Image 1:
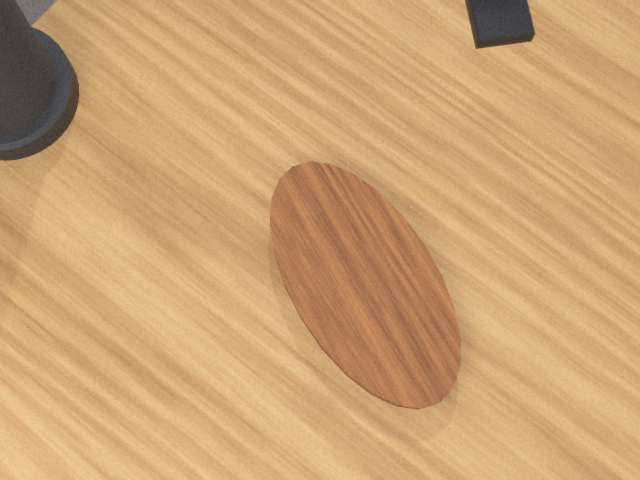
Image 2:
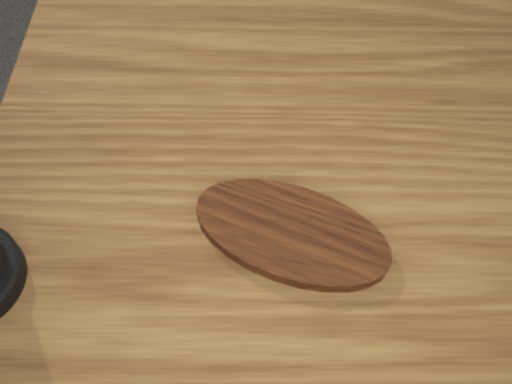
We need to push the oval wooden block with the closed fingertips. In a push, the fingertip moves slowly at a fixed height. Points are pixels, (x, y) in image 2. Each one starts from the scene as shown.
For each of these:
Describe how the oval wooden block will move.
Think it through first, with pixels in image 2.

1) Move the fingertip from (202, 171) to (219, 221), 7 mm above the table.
Center of mass: (291, 232)
Looking along the push, its line passes 55 mm right of the center of mass.
Pushing on the right turns it counterclockwise.
Answer: It slides, and turns counterclockwise by about 20° (seen from above).

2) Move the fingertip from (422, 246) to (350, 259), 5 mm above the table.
Center of mass: (291, 232)
Looking along the push, its line passes 33 mm left of the center of mass.
Pushing on the left turns it clockwise.
Answer: It slides, and turns clockwise by about 10° (seen from above).

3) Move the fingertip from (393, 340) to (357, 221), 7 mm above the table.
Center of mass: (291, 232)
Looking along the push, its line passes 58 mm right of the center of mass.
Pushing on the right turns it counterclockwise.
Answer: It slides, and turns counterclockwise by about 35° (seen from above).

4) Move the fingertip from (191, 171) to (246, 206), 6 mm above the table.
Center of mass: (291, 232)
Looking along the push, its line passes 2 mm right of the center of mass.
That leaves almost no lever to turn it.
Answer: It slides along with almost no turn.

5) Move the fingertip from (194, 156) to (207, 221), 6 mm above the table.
Center of mass: (291, 232)
Looking along the push, its line passes 67 mm right of the center of mass.
Pushing on the right turns it counterclockwise.
Answer: It slides, and turns counterclockwise by about 15° (seen from above).

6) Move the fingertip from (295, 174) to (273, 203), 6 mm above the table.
Center of mass: (291, 232)
Looking along the push, its line passes 28 mm right of the center of mass.
Pushing on the right turns it counterclockwise.
Answer: It slides, and turns counterclockwise by about 20° (seen from above).

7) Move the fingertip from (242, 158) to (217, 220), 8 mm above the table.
Center of mass: (291, 232)
Looking along the push, its line passes 63 mm right of the center of mass.
Pushing on the right turns it counterclockwise.
Answer: It slides, and turns counterclockwise by about 30° (seen from above).
